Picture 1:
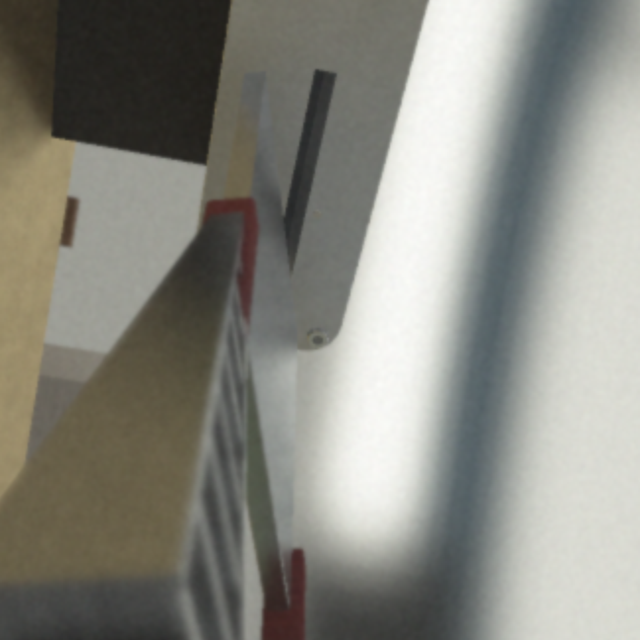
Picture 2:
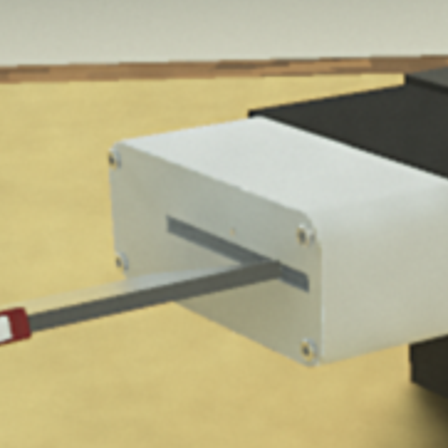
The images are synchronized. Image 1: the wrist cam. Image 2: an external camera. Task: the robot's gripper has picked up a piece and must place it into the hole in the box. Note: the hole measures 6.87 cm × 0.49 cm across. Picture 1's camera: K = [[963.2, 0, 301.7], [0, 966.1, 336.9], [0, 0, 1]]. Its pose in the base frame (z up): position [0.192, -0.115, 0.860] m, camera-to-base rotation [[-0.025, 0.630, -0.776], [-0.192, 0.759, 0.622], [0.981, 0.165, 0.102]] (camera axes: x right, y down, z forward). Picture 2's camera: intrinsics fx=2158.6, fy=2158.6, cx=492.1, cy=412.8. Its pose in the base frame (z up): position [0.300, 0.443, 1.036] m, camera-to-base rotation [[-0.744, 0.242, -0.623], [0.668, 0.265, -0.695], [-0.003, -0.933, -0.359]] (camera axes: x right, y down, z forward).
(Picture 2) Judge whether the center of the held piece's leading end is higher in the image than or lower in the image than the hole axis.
Lower

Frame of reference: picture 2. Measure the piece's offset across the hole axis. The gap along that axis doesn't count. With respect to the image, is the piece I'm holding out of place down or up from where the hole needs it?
down

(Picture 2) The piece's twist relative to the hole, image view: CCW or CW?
CCW

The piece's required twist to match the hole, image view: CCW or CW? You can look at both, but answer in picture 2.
CW

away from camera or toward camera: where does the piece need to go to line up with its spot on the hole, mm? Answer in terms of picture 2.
toward camera, 2.4 mm
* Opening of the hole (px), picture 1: (295, 210)
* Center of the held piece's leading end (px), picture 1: (273, 215)
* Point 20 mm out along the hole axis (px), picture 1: (294, 253)
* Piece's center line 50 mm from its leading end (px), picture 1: (264, 342)
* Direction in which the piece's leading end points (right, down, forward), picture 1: [0.01, -0.58, 0.82]
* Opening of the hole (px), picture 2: (234, 252)
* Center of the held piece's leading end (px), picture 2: (213, 275)
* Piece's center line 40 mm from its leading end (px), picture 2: (72, 306)
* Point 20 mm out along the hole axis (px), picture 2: (166, 266)
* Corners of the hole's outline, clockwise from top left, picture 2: (166, 214), (308, 274), (309, 293), (167, 232)
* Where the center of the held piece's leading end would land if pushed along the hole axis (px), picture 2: (234, 271)
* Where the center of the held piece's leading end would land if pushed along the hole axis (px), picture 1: (274, 203)
